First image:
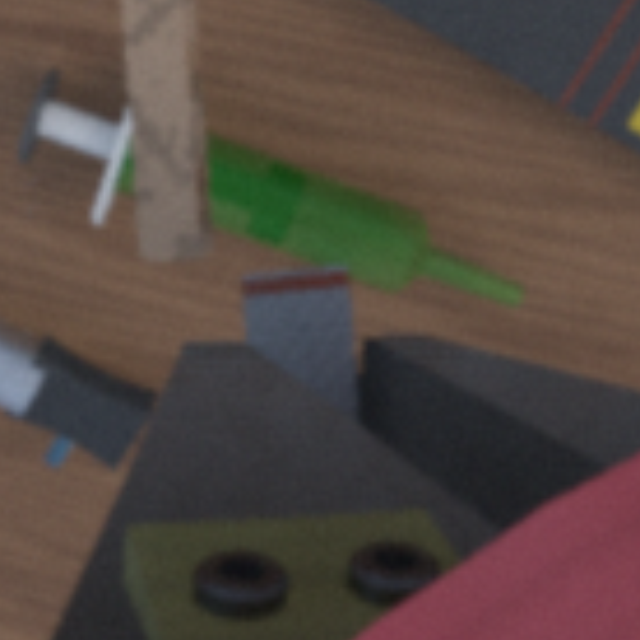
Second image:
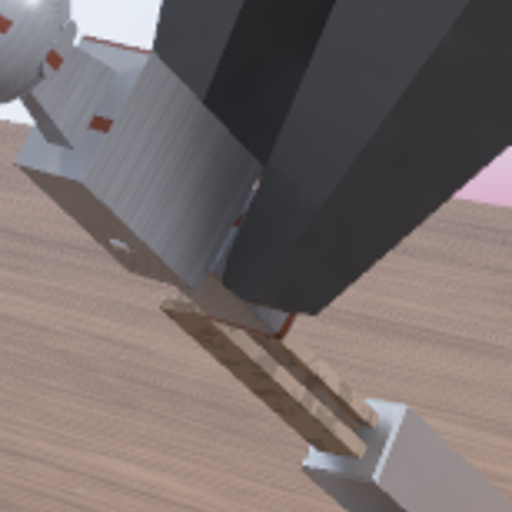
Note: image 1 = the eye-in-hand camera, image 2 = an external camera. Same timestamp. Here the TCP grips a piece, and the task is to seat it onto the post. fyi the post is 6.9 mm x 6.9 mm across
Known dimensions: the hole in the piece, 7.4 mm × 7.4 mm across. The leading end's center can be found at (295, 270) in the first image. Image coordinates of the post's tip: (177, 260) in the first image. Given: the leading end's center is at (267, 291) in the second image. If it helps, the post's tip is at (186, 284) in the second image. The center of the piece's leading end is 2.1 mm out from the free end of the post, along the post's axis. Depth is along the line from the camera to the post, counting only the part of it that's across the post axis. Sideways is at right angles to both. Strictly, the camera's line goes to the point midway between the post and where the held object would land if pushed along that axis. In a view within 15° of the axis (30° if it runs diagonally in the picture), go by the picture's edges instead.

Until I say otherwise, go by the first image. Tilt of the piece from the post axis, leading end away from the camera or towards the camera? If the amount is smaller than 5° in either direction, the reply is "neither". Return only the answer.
neither
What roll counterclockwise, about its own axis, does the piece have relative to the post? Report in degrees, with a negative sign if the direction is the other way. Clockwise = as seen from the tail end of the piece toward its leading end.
-7
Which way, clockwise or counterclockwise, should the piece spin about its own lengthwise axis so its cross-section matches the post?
Counterclockwise
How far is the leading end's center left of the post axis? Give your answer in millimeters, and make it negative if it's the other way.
-13.2
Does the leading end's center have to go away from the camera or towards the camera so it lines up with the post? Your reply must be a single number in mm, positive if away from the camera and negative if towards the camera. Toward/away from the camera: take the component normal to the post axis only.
2.4
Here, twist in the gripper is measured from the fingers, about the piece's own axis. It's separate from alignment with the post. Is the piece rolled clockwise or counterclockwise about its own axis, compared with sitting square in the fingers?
Counterclockwise
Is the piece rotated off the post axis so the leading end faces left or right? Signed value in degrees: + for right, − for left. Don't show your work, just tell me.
-1
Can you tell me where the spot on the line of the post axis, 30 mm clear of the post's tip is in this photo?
(190, 525)
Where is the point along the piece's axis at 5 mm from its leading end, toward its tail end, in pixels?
(299, 316)
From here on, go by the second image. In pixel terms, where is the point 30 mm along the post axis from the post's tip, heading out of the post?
(75, 181)
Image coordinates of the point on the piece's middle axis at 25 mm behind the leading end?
(180, 205)
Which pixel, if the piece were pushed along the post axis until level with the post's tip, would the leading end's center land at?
(275, 298)
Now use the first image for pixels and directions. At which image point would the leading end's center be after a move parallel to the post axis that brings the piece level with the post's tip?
(294, 251)
